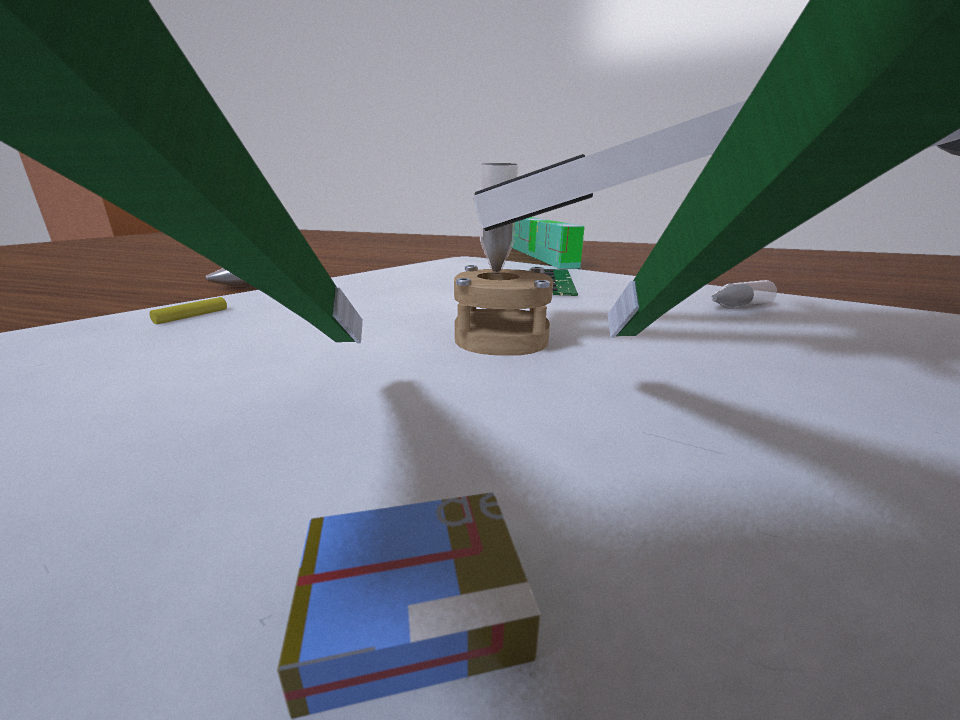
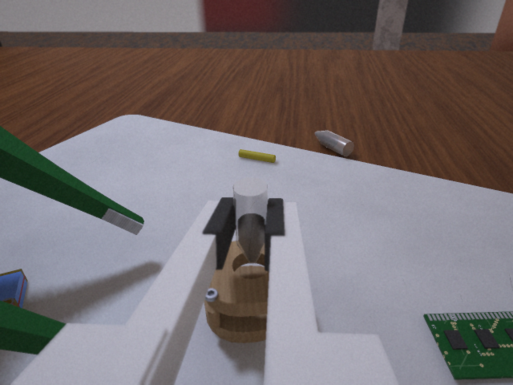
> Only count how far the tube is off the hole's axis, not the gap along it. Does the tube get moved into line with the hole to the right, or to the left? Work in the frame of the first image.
right
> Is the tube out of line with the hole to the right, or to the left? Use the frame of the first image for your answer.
left
